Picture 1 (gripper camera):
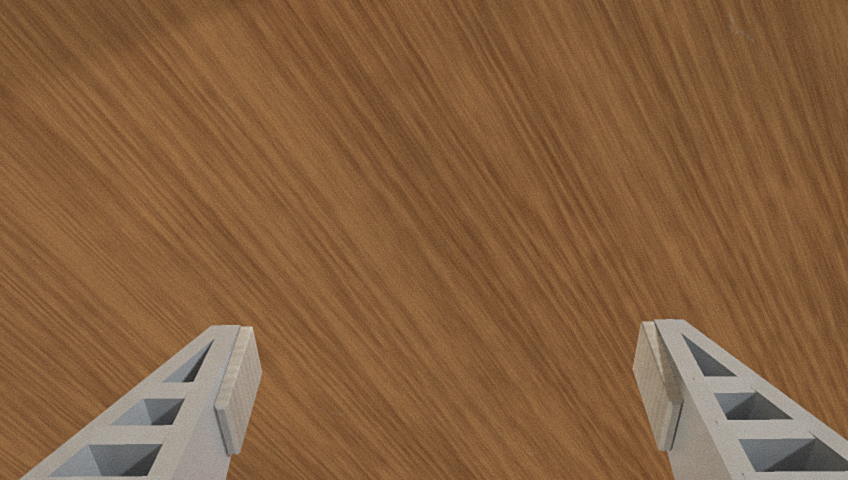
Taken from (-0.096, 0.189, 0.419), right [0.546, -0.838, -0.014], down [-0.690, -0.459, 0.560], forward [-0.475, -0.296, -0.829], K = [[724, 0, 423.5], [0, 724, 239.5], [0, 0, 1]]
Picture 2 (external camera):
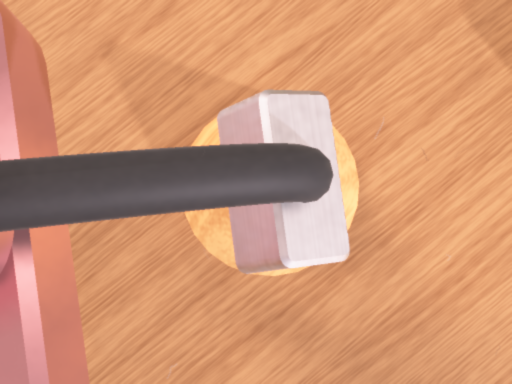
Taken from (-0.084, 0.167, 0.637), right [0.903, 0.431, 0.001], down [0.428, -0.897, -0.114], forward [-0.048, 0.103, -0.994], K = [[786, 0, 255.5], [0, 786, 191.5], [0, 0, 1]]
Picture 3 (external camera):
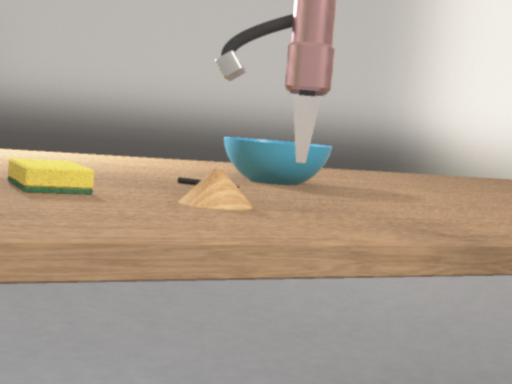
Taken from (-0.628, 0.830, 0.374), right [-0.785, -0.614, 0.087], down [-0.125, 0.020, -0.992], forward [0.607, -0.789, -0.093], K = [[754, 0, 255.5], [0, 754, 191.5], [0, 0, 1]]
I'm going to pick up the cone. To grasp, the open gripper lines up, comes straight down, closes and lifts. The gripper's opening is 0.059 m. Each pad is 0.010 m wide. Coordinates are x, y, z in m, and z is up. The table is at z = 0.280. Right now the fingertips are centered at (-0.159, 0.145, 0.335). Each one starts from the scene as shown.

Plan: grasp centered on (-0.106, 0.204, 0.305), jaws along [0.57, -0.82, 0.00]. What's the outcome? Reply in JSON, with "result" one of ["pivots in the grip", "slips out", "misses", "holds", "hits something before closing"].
{"result": "slips out"}

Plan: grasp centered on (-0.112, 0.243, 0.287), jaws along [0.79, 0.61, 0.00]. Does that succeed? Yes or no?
No
